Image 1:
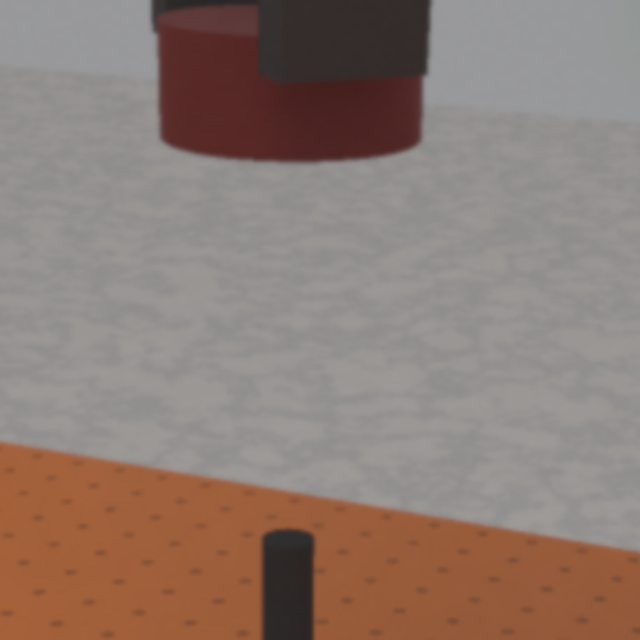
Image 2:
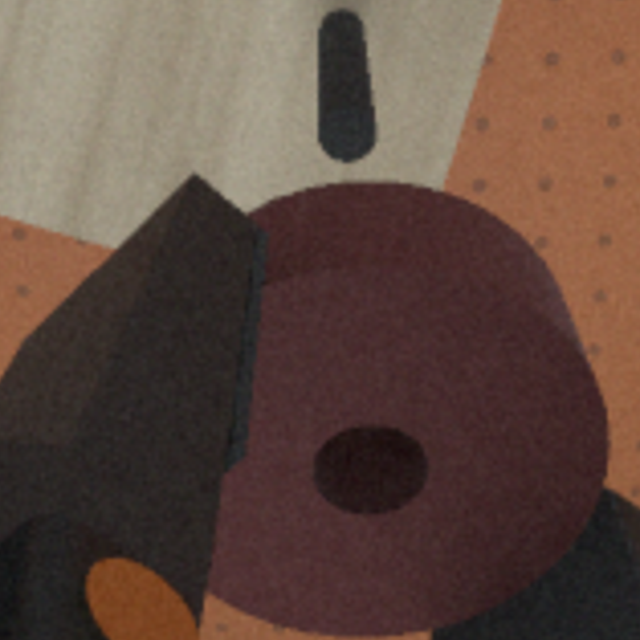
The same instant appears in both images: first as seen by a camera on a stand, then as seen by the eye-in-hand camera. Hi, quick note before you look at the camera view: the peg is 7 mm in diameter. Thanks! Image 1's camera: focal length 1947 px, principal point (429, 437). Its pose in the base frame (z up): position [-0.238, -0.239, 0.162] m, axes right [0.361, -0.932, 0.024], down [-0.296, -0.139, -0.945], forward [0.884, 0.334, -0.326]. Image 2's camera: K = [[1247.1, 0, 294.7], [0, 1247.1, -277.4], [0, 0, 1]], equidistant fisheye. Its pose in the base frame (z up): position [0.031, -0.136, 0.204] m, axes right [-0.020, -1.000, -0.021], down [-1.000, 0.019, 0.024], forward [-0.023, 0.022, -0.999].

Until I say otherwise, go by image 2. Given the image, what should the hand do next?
It's lined up and straight, so push it straight on.
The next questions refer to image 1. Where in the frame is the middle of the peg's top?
(288, 538)
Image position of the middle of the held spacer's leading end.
(291, 138)
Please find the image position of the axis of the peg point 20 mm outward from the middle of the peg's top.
(288, 395)
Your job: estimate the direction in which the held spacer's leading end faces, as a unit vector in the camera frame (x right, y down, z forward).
[-0.02, 0.95, 0.33]
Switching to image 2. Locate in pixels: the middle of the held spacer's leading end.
(364, 365)
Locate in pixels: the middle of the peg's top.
(347, 135)
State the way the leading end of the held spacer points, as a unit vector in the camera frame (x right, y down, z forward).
[0.02, -0.02, 1.00]
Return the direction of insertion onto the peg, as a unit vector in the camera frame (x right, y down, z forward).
[0.02, -0.02, 1.00]
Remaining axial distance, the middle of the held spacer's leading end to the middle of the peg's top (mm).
53.5 mm
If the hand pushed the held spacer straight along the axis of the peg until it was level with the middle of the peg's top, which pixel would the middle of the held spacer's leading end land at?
(350, 133)
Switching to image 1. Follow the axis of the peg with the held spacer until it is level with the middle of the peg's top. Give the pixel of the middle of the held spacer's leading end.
(290, 538)
